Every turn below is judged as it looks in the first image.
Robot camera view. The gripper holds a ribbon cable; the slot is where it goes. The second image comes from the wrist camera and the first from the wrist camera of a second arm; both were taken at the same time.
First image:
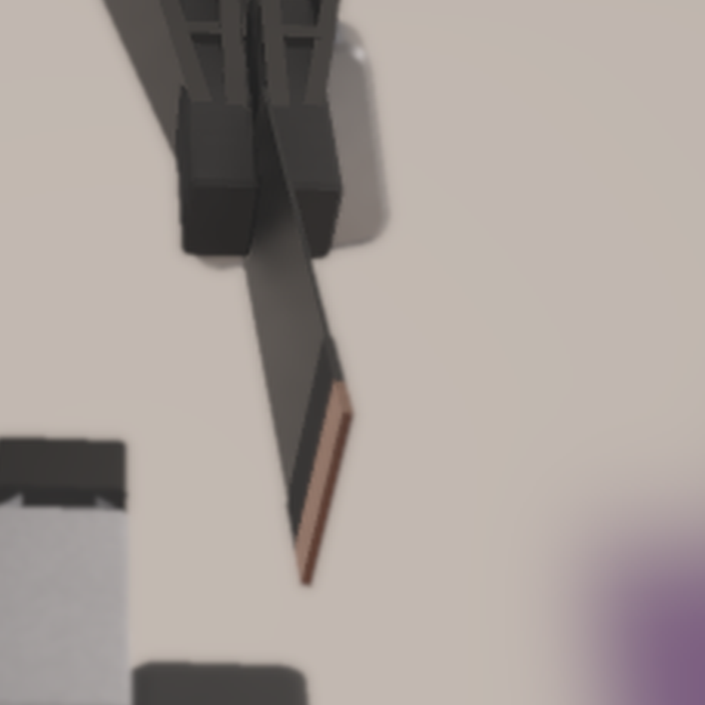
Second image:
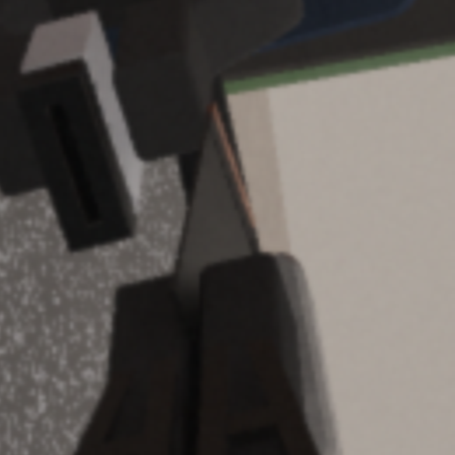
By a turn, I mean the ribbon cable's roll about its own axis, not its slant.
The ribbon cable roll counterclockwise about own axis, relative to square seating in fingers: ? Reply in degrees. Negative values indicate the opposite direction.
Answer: -4
